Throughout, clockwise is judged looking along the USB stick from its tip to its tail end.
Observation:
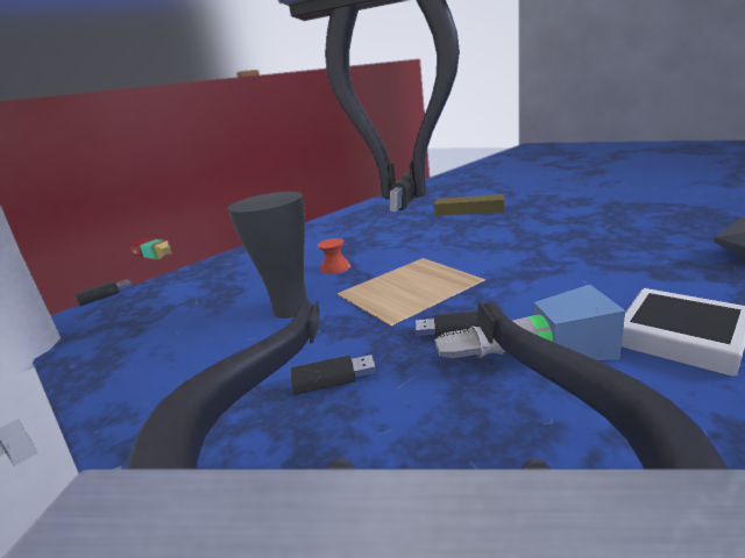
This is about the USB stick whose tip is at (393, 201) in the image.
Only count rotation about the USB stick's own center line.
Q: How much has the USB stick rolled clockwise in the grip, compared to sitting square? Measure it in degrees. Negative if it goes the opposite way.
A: +8

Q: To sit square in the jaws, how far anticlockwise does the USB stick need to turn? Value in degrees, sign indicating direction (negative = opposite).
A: +8
